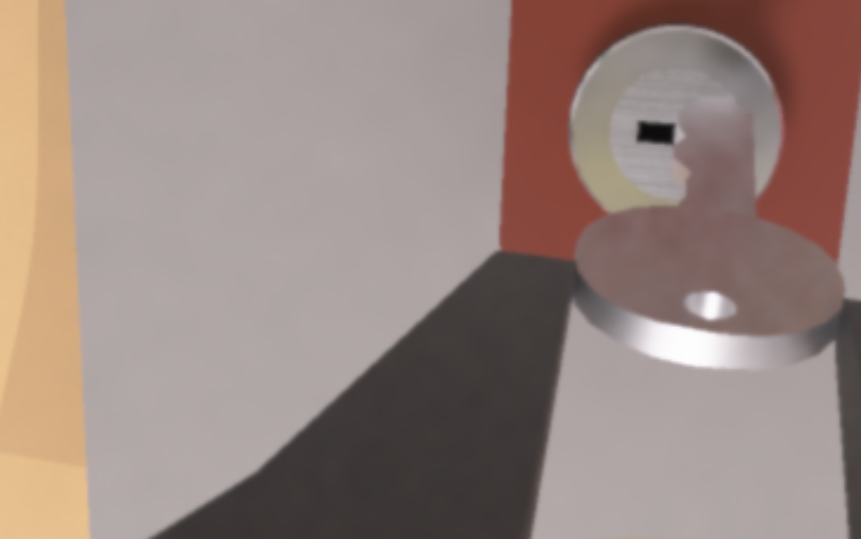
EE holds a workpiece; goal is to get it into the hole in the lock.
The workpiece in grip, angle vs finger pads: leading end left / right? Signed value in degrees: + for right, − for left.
0
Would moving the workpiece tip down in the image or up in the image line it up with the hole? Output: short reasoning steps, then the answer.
Leading end at (713, 106), hole at (677, 134)
Gap along the axis ≈ 2.7 mm
Pushed straight in, it lands at (711, 100)
Its miss has a component of 33.6 px up in the image
Scale that way ≈ 9.66 px/mm
Offset = 33.6 / 9.66 = 3.5 mm
Final answer: down
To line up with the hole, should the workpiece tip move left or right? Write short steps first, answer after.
Leading end at (713, 106), hole at (677, 134)
Gap along the axis ≈ 2.7 mm
Pushed straight in, it lands at (711, 100)
Its miss has a component of 34.7 px right
Scale that way ≈ 9.82 px/mm
Offset = 34.7 / 9.82 = 3.5 mm
Final answer: left
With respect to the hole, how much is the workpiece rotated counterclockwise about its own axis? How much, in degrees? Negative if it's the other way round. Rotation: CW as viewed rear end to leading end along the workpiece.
-3
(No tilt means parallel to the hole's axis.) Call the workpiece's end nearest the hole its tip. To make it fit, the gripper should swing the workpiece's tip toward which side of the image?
Left
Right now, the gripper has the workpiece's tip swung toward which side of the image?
Right
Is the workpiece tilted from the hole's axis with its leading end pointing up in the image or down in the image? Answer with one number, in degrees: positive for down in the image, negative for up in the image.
-9
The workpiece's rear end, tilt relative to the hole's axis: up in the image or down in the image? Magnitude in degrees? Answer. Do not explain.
9° down
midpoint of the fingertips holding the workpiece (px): (707, 300)
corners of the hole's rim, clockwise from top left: (637, 120), (718, 126), (715, 148), (636, 142)
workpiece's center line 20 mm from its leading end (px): (710, 189)
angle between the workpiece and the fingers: 0°
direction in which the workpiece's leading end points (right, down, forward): [0.00, -0.50, 0.87]
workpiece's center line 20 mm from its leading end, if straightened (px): (726, 157)
